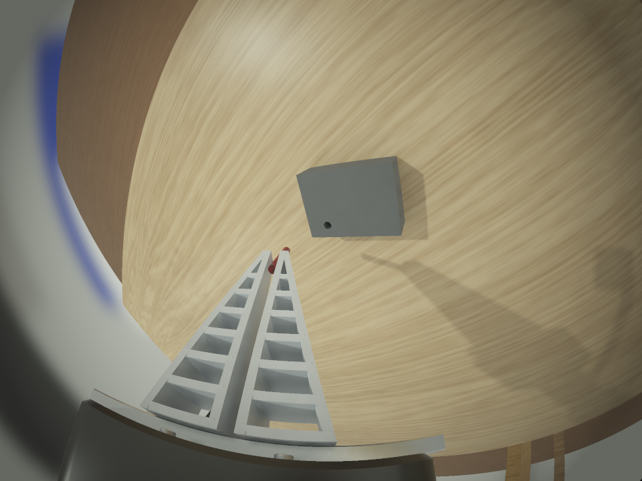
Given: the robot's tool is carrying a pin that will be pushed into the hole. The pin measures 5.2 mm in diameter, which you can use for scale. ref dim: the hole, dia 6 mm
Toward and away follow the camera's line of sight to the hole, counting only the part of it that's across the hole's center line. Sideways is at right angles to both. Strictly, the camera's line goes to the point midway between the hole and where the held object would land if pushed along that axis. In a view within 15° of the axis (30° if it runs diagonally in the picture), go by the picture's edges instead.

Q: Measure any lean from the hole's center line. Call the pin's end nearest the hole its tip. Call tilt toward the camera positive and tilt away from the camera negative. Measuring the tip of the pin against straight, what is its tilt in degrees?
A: -29°
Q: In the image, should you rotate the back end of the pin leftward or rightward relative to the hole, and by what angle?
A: Leftward, 4°
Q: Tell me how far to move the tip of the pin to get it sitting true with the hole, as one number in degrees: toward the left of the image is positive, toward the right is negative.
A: -4°
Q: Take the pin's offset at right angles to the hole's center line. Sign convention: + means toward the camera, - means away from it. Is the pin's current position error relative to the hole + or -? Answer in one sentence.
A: The error is -.
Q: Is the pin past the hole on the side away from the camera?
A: Yes
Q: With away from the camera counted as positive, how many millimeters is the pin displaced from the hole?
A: 19.0 mm
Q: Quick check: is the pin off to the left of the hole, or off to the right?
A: It's off to the left.
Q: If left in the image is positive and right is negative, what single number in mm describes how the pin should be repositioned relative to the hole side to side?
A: -8.8 mm
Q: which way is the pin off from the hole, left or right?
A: left
